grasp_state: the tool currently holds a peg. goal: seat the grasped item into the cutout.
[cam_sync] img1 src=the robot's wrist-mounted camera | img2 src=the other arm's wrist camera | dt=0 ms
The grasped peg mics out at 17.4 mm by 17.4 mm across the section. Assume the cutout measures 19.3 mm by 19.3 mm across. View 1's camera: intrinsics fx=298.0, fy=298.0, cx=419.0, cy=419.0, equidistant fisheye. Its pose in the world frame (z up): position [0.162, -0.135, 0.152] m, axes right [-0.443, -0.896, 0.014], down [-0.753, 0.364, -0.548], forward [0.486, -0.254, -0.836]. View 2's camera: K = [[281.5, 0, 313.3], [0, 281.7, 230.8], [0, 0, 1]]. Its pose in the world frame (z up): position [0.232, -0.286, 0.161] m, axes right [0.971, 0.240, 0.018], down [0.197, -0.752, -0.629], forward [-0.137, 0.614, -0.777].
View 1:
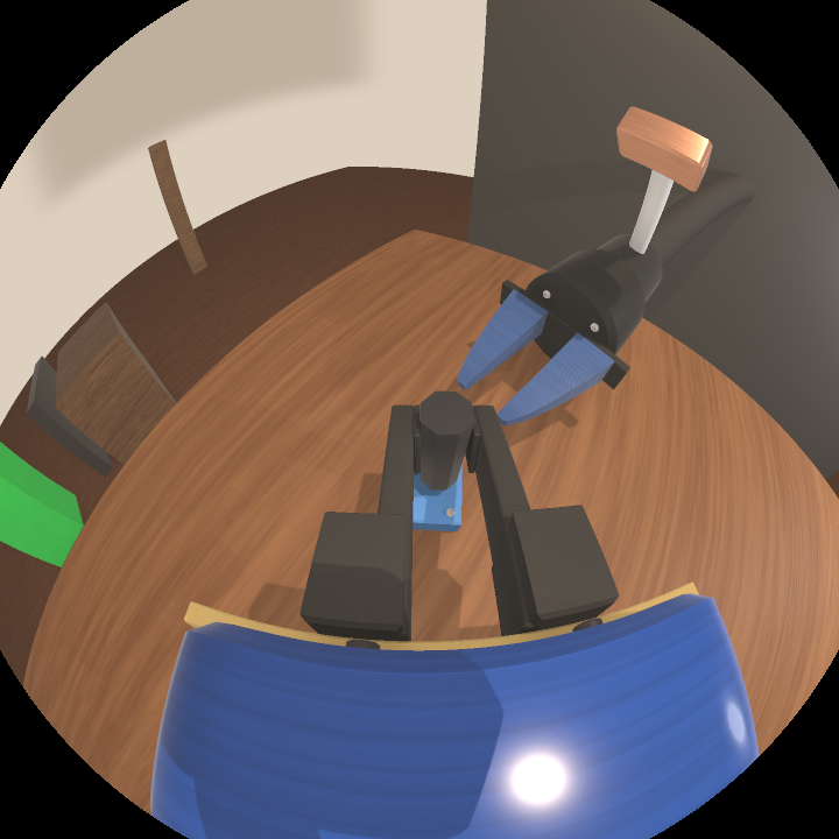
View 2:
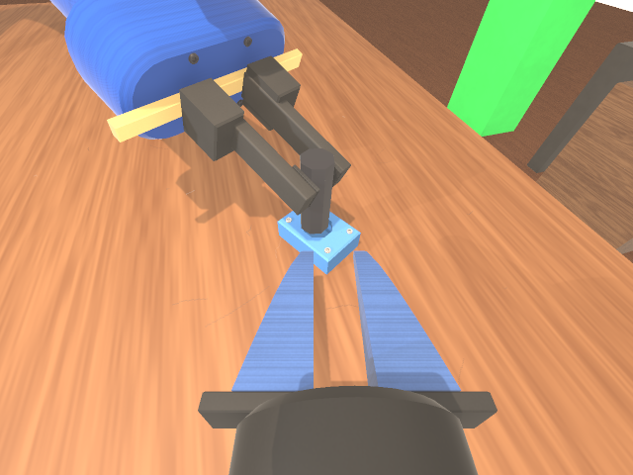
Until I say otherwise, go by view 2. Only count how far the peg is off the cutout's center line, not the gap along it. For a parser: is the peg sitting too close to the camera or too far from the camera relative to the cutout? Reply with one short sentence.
It is too close to the camera.
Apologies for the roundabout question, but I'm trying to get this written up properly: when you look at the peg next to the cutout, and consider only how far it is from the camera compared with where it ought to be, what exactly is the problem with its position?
It's too close to the camera
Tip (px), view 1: (438, 472)
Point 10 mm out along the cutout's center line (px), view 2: (318, 216)
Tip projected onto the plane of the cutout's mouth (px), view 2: (314, 229)
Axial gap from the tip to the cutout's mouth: 6 mm
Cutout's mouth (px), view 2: (317, 226)
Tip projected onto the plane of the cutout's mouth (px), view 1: (437, 477)
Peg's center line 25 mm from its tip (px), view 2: (315, 195)
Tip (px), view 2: (314, 223)
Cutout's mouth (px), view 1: (430, 477)
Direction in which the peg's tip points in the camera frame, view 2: [-0.03, 0.64, 0.77]
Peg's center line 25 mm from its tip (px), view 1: (442, 448)
